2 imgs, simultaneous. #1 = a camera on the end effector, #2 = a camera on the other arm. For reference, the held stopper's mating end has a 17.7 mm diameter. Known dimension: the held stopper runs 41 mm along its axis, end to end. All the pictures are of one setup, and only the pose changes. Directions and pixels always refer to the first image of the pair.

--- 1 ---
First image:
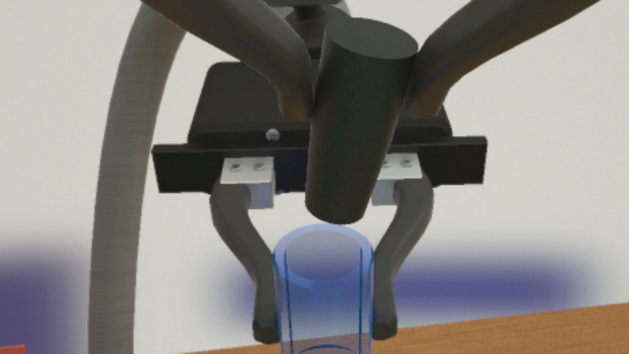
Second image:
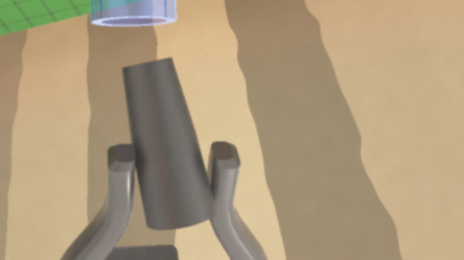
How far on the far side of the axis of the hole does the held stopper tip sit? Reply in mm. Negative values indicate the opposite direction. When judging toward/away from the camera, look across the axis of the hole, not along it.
3.4

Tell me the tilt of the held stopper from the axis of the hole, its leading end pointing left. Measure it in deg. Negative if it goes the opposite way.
11

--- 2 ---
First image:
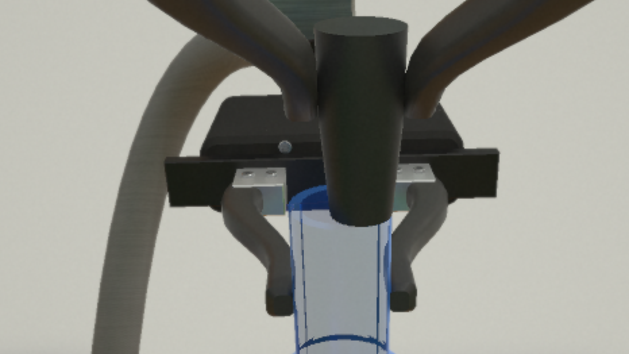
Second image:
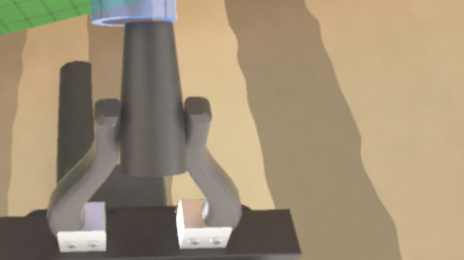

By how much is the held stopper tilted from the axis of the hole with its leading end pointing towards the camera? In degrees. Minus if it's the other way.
0

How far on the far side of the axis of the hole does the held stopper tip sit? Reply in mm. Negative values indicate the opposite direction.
-4.1

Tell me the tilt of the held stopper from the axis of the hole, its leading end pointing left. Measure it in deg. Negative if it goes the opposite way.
0

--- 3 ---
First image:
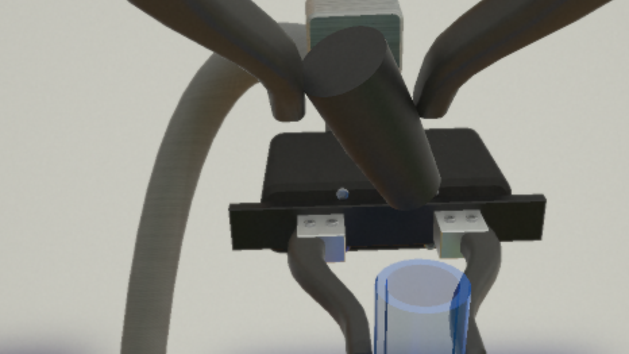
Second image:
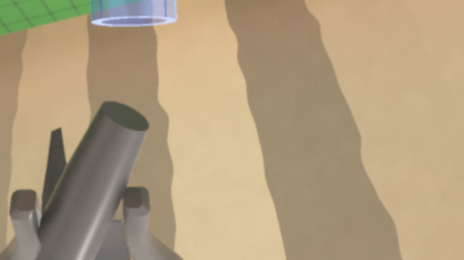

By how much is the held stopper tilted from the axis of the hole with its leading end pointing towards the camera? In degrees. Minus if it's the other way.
-26

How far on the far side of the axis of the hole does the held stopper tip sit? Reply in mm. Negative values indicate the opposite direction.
3.2

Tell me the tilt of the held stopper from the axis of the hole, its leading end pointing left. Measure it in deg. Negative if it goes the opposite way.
-20

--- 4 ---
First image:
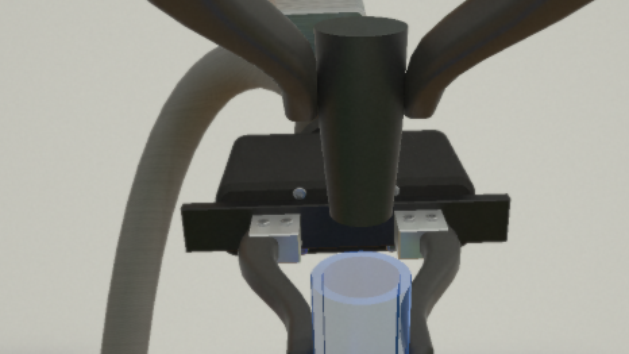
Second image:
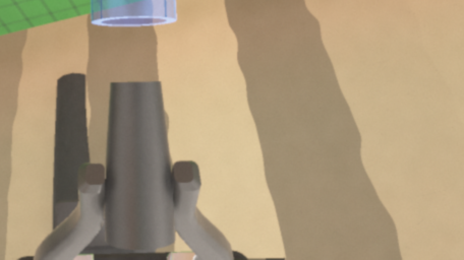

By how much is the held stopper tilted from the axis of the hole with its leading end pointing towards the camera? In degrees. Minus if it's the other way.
0

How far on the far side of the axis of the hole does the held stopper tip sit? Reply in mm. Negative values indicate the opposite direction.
0.0

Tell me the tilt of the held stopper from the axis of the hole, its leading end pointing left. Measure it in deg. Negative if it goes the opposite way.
0
